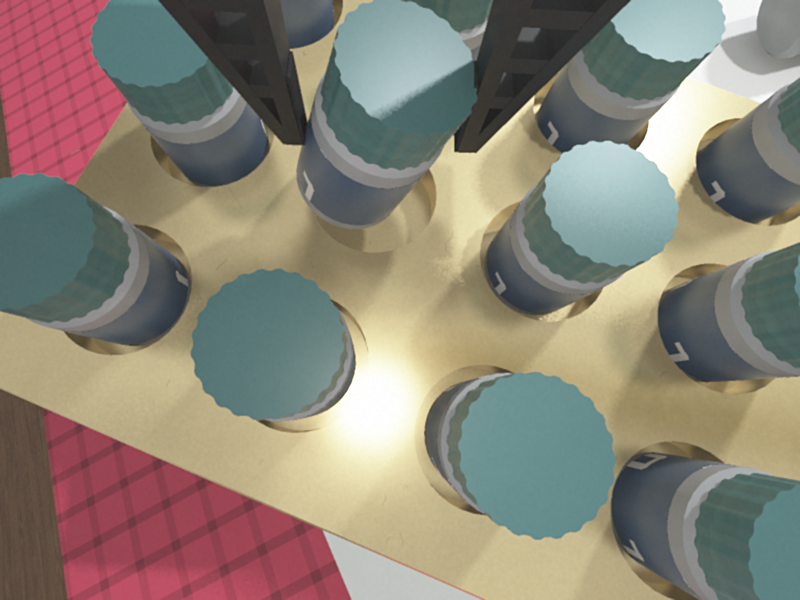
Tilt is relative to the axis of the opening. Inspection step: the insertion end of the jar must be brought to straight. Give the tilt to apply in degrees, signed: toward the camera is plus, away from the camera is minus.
2°
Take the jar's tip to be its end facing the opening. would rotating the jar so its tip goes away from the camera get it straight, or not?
no
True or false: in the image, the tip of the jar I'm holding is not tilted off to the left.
False
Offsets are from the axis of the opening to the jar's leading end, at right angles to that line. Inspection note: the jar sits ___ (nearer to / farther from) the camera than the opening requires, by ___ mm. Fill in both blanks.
Farther from, 1.0 mm
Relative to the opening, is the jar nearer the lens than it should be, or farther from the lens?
Farther
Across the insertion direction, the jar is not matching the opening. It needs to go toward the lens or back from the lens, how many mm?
Toward the lens, 1.0 mm.
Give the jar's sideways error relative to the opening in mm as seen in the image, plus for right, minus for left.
-6.6 mm
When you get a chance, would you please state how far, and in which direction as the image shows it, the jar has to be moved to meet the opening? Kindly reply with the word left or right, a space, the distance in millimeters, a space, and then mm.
right 6.6 mm
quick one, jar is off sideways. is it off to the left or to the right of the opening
to the left
